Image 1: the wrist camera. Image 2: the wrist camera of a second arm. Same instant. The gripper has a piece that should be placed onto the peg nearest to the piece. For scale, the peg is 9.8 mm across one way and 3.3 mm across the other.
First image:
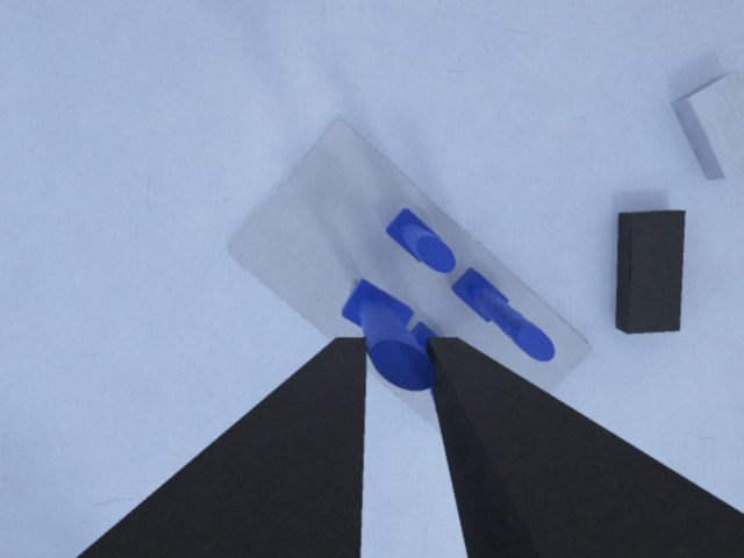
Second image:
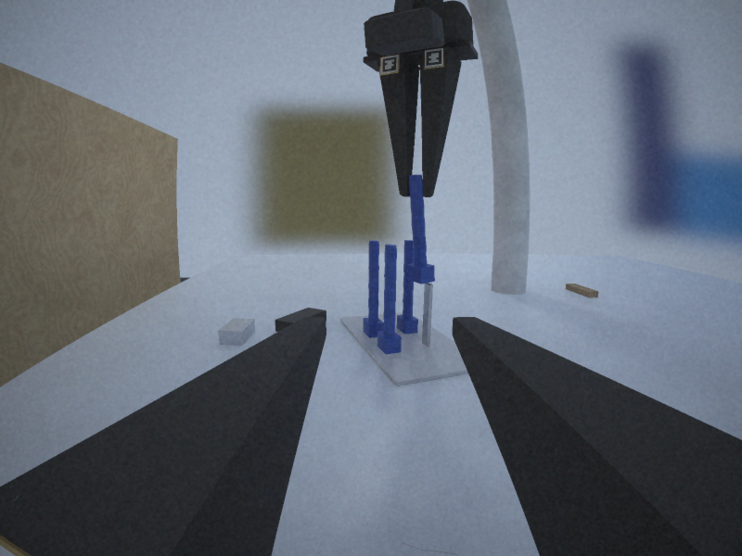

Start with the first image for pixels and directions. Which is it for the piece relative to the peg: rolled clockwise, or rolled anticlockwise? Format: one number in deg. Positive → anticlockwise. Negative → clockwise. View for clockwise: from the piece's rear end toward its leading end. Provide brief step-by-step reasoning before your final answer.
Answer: Across its leading end, its midline runs from [365, 325] to [385, 291]
Matched to the peg, that would run from [362, 323] to [388, 293]
So it's rolled about 10° anticlockwise
So: 10

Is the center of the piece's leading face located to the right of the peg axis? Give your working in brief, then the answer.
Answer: Leading end at [375, 308], peg at [359, 315]
Gap along the axis ≈ 1.9 mm
Pushed straight on, it lands at [375, 307]
Its miss has a component of 15.5 px to the right
Scale that way ≈ 2.87 px/mm
Offset = 15.5 / 2.87 = 5.4 mm
So: Yes

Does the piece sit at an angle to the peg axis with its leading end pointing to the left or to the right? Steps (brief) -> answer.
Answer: Leading end at [375, 308]
50 mm back along its center line: [387, 333]
If it were straight, that would be at [379, 351]
The difference has a component of 8.6 px to the right
At about 4.02 px/mm, that's 8.6 / 4.02 = 2.1 mm
Its rear end leans asin(2.1 / 50) = 2° that way, so its leading end points to the left
So: Left

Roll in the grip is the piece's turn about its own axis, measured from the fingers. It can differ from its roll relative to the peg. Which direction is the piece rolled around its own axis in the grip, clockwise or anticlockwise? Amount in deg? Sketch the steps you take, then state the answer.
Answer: Across its leading end, its midline runs from [365, 325] to [385, 291]
Square in the fingers, that would run from [375, 327] to [375, 289]
So it's rolled about 32° clockwise
So: Clockwise, 32 degrees

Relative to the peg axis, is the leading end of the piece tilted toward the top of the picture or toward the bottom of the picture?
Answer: Down
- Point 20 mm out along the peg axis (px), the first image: [359, 330]
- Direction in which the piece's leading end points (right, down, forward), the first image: [-0.05, -0.07, 1.00]
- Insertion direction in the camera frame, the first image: [-0.01, -0.16, 0.99]
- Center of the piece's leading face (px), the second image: [421, 280]
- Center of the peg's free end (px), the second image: [428, 282]
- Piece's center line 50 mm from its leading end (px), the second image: [417, 218]
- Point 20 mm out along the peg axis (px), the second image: [429, 258]
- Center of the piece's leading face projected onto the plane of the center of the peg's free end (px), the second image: [421, 282]
